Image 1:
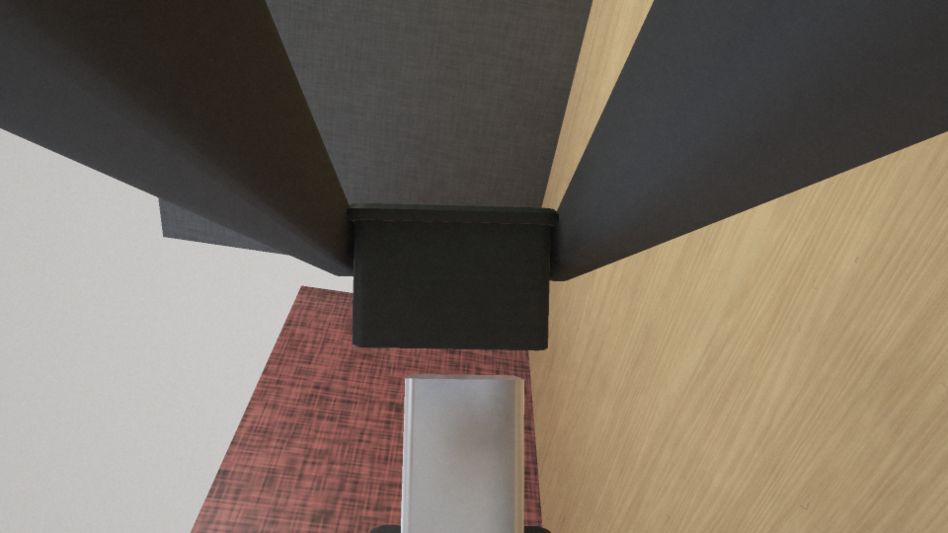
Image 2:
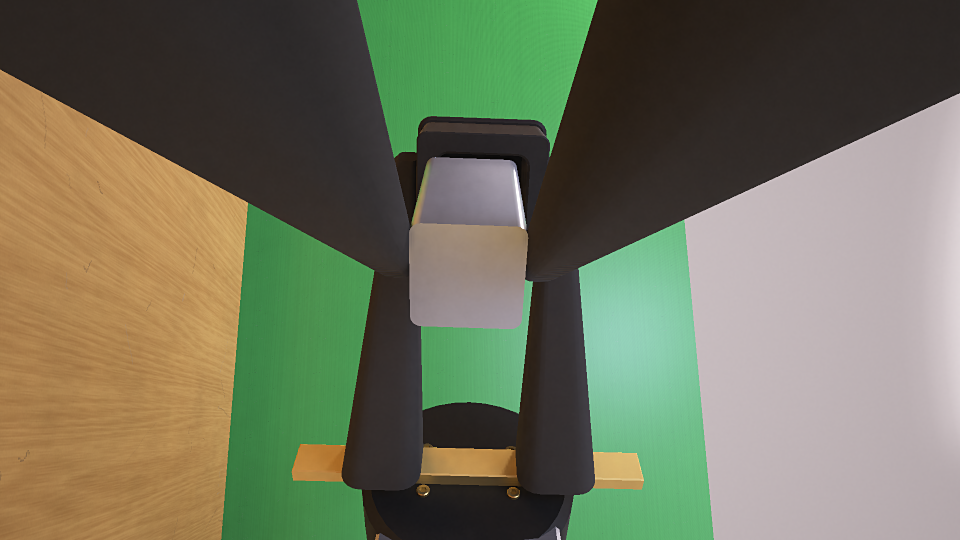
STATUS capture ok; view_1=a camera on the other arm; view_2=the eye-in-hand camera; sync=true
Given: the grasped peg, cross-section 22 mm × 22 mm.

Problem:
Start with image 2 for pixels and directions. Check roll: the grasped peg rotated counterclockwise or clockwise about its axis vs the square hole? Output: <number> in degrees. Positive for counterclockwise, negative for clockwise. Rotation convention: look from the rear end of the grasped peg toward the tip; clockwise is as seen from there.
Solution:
0
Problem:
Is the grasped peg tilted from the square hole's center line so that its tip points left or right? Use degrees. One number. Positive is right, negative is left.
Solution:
0
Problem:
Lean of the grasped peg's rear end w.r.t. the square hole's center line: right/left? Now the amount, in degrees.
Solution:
0 deg
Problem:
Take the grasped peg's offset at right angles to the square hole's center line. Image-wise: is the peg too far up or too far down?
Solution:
Too far up
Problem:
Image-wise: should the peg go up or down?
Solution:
Down
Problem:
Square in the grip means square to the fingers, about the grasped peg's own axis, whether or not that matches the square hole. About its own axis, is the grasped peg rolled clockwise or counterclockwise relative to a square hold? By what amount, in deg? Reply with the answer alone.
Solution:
0 deg
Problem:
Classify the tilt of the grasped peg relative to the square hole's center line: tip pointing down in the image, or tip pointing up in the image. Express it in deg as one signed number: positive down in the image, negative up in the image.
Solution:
-7
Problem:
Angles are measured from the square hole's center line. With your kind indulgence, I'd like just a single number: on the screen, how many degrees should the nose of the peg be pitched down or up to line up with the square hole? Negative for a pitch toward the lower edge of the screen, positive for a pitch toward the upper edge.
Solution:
-7°
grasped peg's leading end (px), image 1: [463, 376]
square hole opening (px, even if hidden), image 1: [450, 338]
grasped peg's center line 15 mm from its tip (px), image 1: [462, 454]
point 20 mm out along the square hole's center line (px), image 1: [448, 439]
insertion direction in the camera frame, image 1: [0.02, -1.00, 0.00]
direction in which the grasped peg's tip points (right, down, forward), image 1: [0.01, -0.99, 0.13]
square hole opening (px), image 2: [481, 199]
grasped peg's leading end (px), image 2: [470, 201]
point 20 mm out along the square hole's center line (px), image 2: [482, 218]
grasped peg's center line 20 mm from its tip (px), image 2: [469, 233]
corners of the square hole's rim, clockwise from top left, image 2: [437, 153], [528, 156], [523, 243], [436, 240]
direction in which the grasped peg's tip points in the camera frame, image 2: [0.00, -0.45, 0.89]
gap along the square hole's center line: 7.8 mm
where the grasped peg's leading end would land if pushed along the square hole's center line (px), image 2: [470, 194]
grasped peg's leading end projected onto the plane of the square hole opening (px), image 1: [464, 337]
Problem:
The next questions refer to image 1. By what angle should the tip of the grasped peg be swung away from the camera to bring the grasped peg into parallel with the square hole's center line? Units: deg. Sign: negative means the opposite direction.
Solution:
-7
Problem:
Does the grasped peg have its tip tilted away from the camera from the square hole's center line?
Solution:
yes
